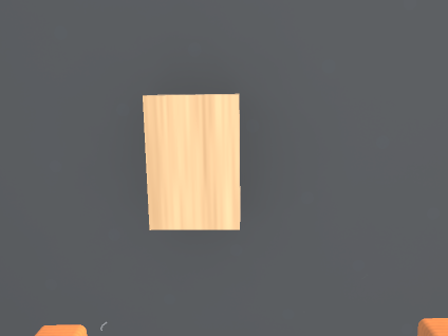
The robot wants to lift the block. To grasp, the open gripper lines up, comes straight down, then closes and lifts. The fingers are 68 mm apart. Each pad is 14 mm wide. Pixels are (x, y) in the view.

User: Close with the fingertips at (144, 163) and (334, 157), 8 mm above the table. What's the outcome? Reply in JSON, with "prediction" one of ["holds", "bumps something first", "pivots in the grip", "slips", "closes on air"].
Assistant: {"prediction": "holds"}
